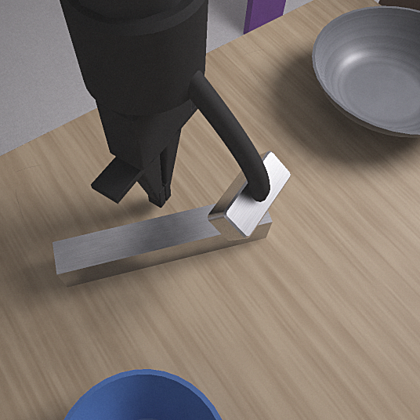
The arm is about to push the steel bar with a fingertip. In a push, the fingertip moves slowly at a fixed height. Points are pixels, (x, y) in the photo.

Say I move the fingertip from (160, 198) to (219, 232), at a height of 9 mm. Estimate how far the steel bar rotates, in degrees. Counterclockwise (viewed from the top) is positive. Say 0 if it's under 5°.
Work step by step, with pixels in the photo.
In the photo, it goes mostly right.
The center of mass is at (164, 239).
The push's line passes above the center of mass.
Pushing right, above the center of mass, turns it clockwise.
Answer: -17
